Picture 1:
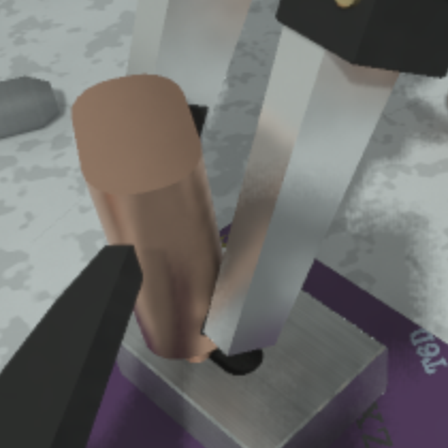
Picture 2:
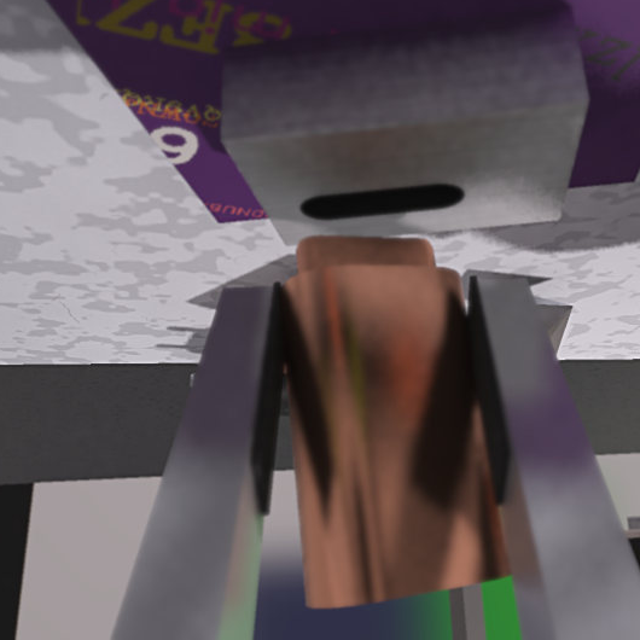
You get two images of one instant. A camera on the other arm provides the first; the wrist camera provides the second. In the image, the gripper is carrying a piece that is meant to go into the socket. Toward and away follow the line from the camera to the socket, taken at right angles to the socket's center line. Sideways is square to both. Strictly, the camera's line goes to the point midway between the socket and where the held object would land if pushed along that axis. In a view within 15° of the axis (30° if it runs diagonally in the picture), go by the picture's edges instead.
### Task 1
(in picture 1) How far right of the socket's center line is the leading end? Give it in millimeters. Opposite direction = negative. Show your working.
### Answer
Leading end at (188, 319), socket at (213, 336)
Gap along the axis ≈ 5.2 mm
Pushed straight in, it lands at (193, 336)
Its miss has a component of 19.8 px left
Scale that way ≈ 5.21 px/mm
Offset = 19.8 / 5.21 = 3.8 mm
Final answer: -3.8

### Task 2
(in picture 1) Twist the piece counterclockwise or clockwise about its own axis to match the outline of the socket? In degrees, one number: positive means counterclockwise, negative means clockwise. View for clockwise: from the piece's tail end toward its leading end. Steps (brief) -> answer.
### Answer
Across its leading end, its midline runs from (175, 323) to (201, 315)
Matched to the socket, that would run from (178, 327) to (199, 311)
So it's rolled about 28° clockwise
Final answer: 28

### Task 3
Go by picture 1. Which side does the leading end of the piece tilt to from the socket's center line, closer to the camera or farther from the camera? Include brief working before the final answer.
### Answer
If it were straight, the piece would be seen about 42° from end-on
It's seen about 37° from end-on
Its tail end leans 42 - 37 = 5° closer to the camera, so its leading end points farther from the camera
Final answer: Farther

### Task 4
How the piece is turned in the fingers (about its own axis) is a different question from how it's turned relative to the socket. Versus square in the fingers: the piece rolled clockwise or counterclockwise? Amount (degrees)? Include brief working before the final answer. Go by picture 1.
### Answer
Across its leading end, its midline runs from (175, 323) to (201, 315)
Square in the fingers, that would run from (177, 326) to (199, 312)
So it's rolled about 22° clockwise
Final answer: 22 deg clockwise
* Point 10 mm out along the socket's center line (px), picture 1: (205, 303)
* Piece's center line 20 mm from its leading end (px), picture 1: (170, 253)
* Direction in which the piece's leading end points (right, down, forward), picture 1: [-0.04, 0.68, 0.73]
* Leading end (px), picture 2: (365, 243)
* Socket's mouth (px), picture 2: (382, 202)
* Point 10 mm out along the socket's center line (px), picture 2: (385, 263)
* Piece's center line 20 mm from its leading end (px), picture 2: (382, 372)
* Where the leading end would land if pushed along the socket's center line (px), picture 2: (364, 212)
